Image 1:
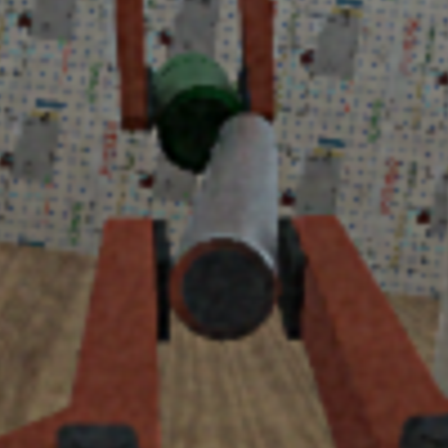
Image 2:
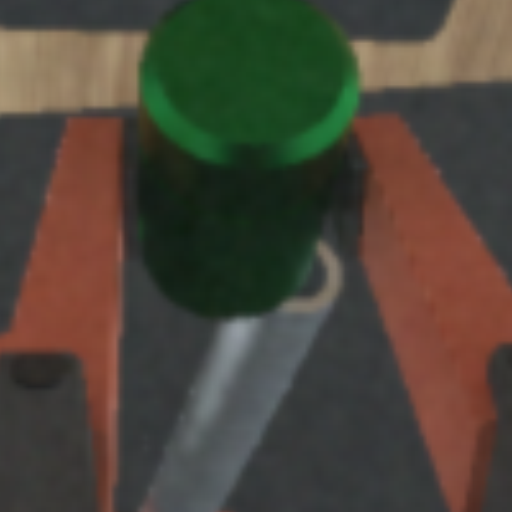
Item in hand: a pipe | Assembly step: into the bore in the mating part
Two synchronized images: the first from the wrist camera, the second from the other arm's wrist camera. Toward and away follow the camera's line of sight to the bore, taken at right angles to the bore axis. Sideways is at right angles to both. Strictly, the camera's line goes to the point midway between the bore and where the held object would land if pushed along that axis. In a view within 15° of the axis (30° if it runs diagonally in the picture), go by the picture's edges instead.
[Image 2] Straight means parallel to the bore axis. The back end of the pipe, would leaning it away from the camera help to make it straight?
Yes

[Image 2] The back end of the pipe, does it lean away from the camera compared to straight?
No

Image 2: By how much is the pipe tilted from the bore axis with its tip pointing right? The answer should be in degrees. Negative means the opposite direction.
7

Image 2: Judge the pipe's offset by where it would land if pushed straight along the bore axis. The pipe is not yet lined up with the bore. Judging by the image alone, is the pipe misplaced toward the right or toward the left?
Toward the right

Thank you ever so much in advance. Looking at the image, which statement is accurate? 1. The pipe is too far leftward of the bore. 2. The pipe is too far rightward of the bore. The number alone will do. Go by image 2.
2

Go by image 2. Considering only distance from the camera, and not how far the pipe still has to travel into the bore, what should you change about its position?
Move it closer to the camera
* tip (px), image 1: (247, 142)
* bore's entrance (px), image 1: (203, 130)
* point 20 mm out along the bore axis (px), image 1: (210, 154)
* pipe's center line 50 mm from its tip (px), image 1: (241, 180)
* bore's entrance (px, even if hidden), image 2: (227, 240)
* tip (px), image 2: (292, 269)
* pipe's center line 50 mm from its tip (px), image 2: (219, 426)
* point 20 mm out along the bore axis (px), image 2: (219, 300)
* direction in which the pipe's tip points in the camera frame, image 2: [0.15, -0.69, -0.71]
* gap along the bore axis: 10 mm
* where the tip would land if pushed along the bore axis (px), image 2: (301, 237)
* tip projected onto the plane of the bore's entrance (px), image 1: (242, 130)

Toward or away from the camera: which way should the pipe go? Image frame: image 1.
Toward the camera
